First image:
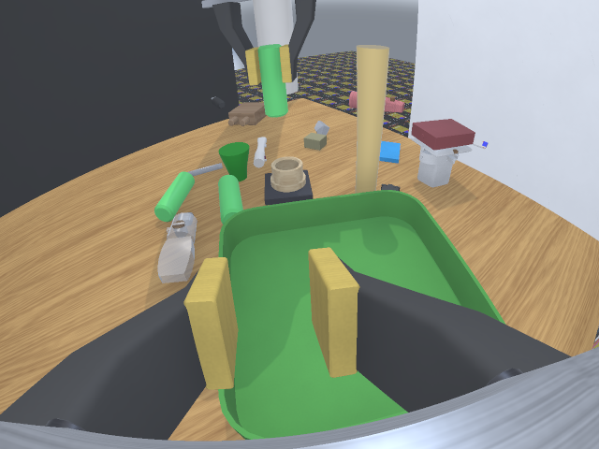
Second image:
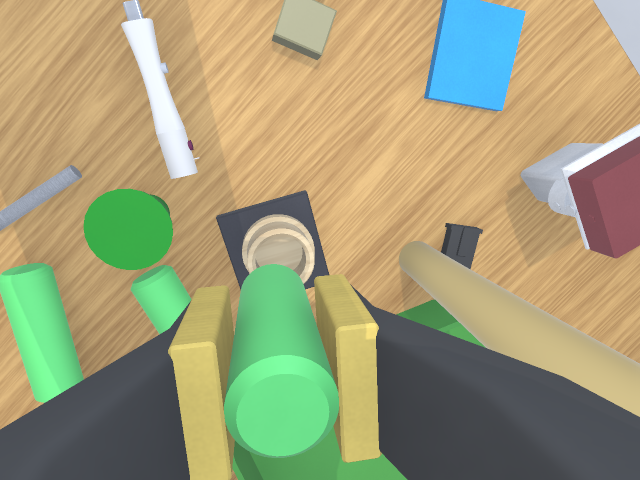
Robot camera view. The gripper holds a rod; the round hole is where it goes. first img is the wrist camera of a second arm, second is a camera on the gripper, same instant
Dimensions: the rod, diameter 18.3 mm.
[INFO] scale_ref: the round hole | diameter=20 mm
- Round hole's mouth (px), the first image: (286, 163)
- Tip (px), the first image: (277, 114)
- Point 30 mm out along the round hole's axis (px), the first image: (284, 130)
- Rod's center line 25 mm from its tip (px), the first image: (273, 84)
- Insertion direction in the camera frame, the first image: [0.04, 0.78, 0.63]
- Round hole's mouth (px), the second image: (281, 261)
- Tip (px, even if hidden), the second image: (272, 292)
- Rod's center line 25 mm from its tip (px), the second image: (276, 329)
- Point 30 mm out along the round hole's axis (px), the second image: (288, 289)
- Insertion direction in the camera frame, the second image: [-0.17, -0.25, 0.95]
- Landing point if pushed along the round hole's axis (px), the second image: (266, 251)
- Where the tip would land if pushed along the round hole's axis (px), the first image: (281, 160)
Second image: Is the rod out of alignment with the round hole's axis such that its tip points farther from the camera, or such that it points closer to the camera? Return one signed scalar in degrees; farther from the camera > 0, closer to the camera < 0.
3
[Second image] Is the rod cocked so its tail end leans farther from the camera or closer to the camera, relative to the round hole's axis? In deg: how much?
3° closer
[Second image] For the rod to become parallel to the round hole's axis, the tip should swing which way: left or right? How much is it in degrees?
1° left
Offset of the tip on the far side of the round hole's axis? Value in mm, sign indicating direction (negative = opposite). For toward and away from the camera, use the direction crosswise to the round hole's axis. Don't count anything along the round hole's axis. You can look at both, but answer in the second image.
-5
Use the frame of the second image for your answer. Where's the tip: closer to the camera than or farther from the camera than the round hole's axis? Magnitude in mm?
5 mm closer
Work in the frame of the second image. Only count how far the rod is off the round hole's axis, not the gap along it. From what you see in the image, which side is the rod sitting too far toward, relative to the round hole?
The left
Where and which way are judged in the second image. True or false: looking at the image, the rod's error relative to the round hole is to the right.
False
